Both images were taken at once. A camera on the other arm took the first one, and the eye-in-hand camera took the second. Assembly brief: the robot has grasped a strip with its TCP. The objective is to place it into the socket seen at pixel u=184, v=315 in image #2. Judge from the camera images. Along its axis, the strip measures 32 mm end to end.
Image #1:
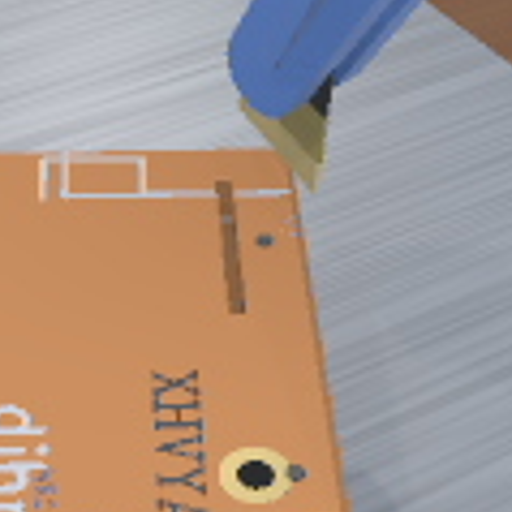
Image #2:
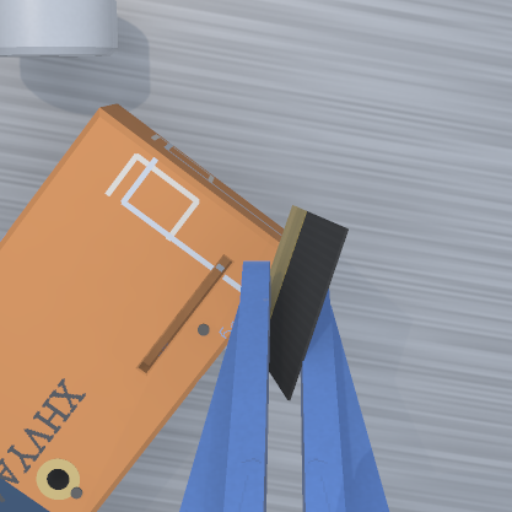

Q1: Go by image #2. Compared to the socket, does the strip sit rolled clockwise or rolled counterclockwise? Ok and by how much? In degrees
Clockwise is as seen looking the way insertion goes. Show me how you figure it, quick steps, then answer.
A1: Across its leading end, its midline runs from (249,336) to (293,207)
Matched to the socket, that would run from (230,327) to (311,217)
So it's rolled about 18° counterclockwise
So: 18° counterclockwise
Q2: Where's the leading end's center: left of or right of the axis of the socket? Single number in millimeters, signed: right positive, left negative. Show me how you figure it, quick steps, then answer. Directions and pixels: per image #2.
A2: Leading end at (271,272), socket at (184,315)
Gap along the axis ≈ 2.3 mm
Pushed straight in, it lands at (271,268)
Its miss has a component of 79.2 px right
Scale that way ≈ 5.91 px/mm
Offset = 79.2 / 5.91 = 13.4 mm
So: 13.4
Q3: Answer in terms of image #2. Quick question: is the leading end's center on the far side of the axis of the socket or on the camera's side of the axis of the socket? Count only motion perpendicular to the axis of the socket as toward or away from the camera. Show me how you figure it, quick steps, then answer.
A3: Image #2: leading end at (271,272), socket at (184,315)
Image #1: leading end at (276,148), socket at (230,242)
Let g be the gap along the axis, d the offset away from image #2's camera, and s the offset to the right in image #2
s ≈ 13.4 mm
In image #2 it looks -10.8 mm out along the axis: 0.3 g + 0.94 d - 0.15 s = -10.8
In image #1 it looks 11.8 mm out along the axis: 0.77 g - 0.52 d + 0.36 s = 11.8
Solving: g = 2.3 mm, d = -10.1 mm
So: Camera's side
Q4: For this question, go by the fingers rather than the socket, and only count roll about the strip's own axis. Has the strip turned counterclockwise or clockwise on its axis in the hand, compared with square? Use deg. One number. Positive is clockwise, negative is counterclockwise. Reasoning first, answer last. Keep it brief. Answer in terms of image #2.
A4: Across its leading end, its midline runs from (249,336) to (293,207)
Square in the fingers, that would run from (271,339) to (271,204)
So it's rolled about 19° clockwise
So: 19
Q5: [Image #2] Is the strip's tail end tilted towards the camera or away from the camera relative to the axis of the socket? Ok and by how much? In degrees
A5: 5° towards
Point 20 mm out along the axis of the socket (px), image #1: (235,103)
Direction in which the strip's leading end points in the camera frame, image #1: [-0.11, 0.93, 0.36]
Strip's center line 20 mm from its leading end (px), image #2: (298,296)
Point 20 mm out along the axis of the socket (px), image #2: (172,355)
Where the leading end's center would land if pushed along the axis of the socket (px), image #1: (275,163)
